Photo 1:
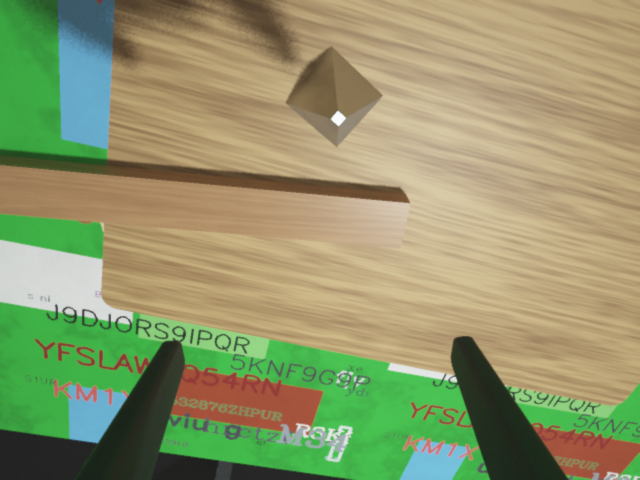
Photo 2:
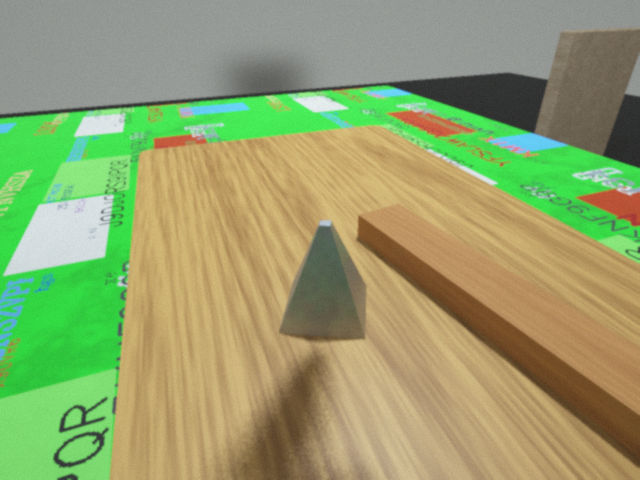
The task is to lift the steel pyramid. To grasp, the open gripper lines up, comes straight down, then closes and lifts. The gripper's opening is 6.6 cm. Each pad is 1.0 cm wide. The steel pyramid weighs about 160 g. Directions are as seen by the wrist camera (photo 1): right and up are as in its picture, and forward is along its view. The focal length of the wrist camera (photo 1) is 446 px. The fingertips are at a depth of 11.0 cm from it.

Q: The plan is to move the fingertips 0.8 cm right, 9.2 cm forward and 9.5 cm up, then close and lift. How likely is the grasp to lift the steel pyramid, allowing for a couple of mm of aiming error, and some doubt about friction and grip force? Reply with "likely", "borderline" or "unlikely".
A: unlikely
